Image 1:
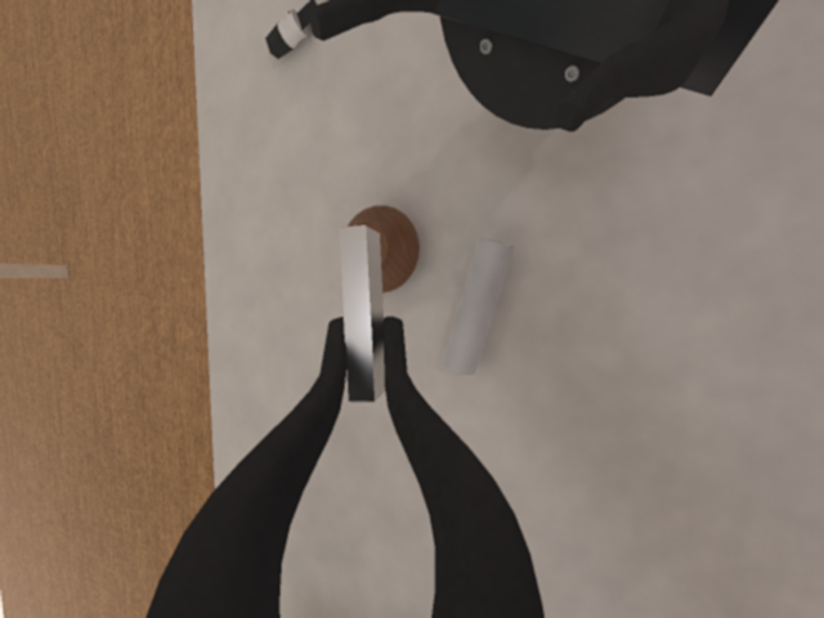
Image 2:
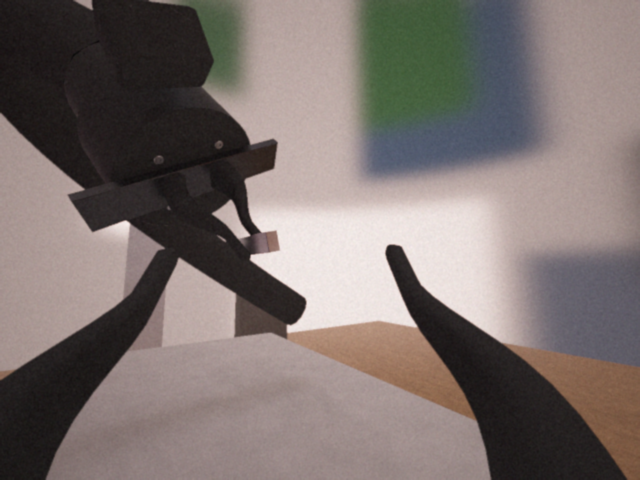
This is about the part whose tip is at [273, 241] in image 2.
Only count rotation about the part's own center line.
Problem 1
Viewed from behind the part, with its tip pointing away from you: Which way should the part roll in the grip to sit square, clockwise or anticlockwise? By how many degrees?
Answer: clockwise, 17 degrees
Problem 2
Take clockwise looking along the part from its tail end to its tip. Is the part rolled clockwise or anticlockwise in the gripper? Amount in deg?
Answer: anticlockwise, 17 degrees
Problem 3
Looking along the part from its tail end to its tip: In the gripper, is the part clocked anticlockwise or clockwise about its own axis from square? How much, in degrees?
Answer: anticlockwise, 17 degrees
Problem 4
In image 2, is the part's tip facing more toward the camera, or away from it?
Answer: toward
